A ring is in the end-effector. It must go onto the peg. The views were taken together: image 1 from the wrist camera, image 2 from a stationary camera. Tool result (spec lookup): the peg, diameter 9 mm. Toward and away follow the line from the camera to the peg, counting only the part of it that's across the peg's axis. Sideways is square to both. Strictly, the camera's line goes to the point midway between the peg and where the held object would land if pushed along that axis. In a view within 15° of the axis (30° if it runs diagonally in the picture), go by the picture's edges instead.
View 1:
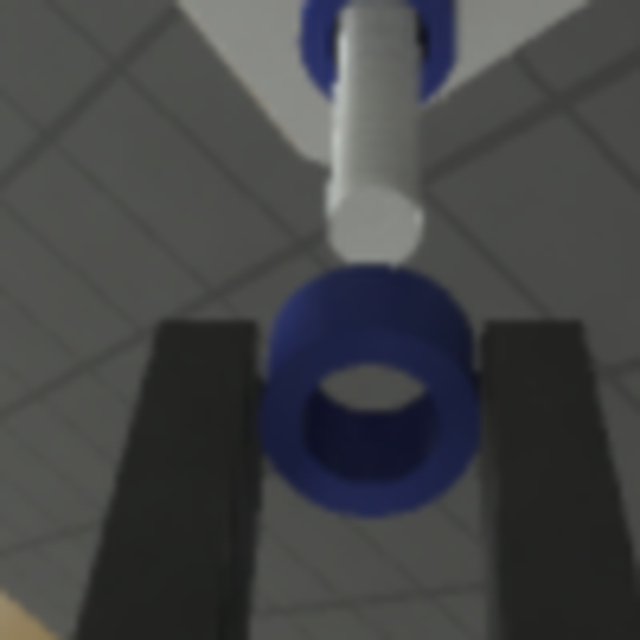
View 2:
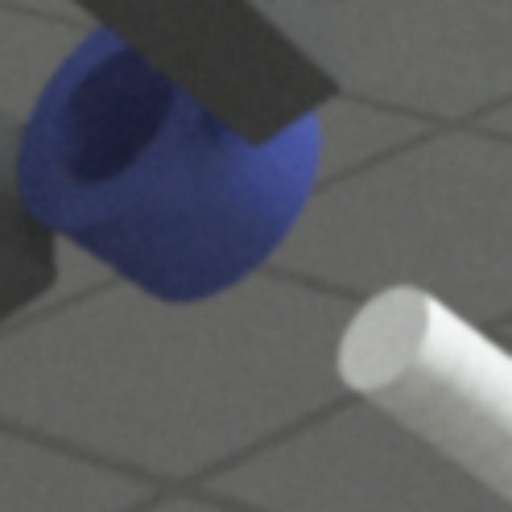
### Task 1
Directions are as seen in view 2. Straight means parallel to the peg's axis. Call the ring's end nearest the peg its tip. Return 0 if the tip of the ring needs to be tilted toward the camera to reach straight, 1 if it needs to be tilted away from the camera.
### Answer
0

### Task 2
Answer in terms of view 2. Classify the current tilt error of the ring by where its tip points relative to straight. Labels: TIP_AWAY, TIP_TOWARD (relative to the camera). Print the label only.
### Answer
TIP_AWAY

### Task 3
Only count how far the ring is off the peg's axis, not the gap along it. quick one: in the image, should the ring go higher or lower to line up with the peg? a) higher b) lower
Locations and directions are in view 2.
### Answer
b

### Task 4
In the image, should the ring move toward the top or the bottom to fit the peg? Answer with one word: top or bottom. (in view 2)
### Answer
bottom

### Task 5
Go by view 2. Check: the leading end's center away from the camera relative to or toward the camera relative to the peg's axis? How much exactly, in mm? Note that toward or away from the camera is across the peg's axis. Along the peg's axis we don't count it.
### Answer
away, 2.5 mm

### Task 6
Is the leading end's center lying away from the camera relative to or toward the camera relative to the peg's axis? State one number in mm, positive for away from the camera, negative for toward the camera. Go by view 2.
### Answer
2.5
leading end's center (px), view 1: [372, 354]
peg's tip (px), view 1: [374, 228]
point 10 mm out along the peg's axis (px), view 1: [373, 280]
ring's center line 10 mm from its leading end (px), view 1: [370, 412]
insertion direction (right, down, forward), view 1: [0.00, -0.57, 0.82]
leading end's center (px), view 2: [223, 193]
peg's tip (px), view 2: [384, 337]
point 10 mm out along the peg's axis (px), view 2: [300, 275]
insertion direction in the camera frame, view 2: [0.57, 0.50, 0.66]
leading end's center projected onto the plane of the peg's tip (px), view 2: [380, 310]
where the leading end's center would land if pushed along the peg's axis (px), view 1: [375, 255]

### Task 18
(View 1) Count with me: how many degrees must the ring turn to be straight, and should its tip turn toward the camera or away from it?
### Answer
2 degrees, toward the camera.
